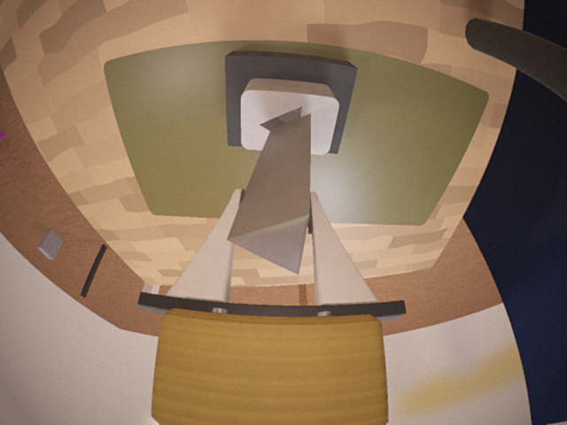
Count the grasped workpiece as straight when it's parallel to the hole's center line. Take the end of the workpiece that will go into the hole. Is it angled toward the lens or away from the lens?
Away from the lens

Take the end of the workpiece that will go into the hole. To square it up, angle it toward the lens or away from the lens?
Toward the lens

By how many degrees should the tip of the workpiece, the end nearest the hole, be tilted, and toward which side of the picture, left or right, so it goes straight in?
5° to the left

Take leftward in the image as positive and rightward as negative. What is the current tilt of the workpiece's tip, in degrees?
-5°

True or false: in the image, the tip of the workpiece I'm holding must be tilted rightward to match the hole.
False

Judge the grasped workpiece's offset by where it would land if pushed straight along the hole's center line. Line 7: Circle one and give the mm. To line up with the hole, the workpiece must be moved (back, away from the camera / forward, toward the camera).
Forward, toward the camera, 4 mm

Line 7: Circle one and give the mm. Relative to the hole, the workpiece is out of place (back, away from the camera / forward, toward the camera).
Back, away from the camera, 4 mm

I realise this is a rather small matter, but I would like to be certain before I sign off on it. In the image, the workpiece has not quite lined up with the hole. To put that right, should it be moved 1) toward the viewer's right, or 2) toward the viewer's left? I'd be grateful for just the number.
2

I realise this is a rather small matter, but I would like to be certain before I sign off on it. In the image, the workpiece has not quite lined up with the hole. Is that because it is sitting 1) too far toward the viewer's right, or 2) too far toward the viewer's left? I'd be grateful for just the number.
1
